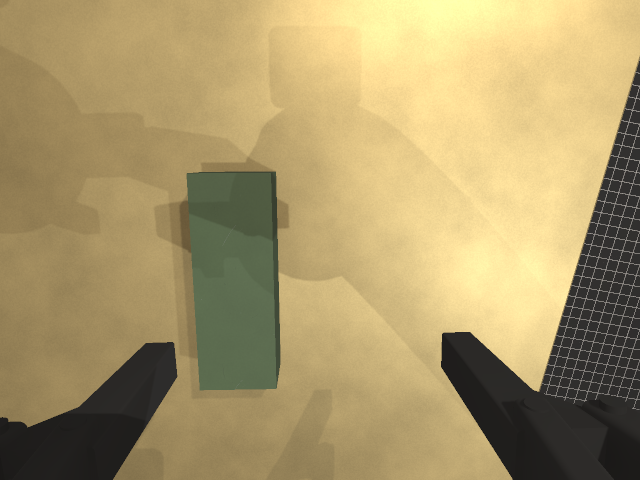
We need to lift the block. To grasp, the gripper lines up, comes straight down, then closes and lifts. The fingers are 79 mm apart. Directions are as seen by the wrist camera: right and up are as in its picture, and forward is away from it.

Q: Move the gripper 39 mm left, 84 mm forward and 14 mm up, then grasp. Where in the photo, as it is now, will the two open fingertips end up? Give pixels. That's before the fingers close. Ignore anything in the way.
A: (154, 282) and (314, 277)

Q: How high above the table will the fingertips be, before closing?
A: 18 mm

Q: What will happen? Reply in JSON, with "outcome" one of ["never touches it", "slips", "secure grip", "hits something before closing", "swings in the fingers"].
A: {"outcome": "secure grip"}

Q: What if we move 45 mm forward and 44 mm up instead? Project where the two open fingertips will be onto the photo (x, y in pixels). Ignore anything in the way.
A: (214, 219) and (409, 214)

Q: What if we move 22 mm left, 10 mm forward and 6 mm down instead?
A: (117, 371) and (364, 362)

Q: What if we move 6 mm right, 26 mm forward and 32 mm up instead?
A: (216, 250) and (437, 243)

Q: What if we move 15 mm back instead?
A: (156, 376) and (457, 365)

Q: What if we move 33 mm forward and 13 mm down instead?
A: (206, 369) and (416, 361)

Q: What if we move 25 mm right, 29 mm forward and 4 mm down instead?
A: (271, 347) and (487, 340)

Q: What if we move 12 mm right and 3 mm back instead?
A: (213, 362) and (484, 353)
